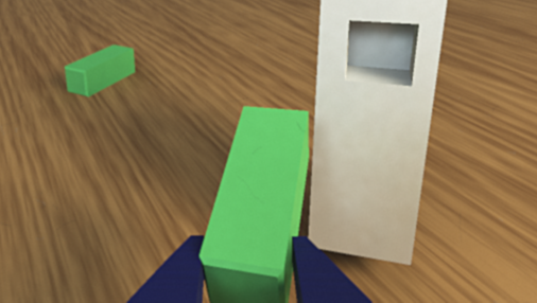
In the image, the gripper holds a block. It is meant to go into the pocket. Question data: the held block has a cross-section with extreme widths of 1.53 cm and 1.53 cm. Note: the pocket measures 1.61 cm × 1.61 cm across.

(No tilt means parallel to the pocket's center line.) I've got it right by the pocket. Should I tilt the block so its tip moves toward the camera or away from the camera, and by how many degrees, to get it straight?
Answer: Tip away from the camera, 16.0°

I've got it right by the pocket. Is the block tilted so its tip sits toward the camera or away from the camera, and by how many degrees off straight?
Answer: Tip toward the camera, 16.0°

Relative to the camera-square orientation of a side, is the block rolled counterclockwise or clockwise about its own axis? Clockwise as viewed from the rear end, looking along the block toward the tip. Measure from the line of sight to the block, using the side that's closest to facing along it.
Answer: Counterclockwise

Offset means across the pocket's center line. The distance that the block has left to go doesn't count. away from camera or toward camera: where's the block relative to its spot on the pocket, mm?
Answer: away from camera, 19.8 mm

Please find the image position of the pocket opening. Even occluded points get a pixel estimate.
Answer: (380, 53)

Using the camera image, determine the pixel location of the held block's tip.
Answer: (277, 129)

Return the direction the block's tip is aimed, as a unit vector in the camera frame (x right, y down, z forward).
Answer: [0.26, -0.59, 0.76]
